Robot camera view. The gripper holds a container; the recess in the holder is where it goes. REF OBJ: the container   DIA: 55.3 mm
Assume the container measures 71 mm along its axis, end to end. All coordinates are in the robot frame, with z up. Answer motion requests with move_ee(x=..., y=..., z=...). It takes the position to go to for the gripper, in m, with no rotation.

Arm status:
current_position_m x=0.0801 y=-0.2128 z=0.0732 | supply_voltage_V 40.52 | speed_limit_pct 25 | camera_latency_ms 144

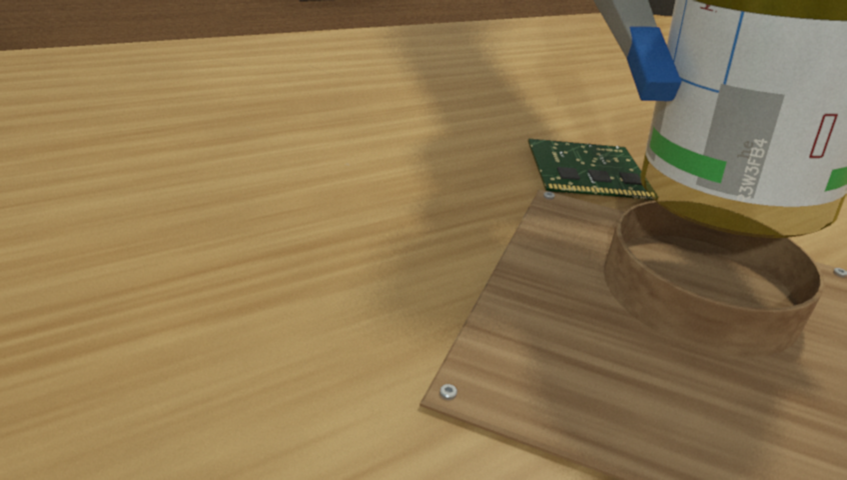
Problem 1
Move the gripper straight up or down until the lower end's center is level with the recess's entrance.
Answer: move_ee(x=0.0801, y=-0.2128, z=0.0545)
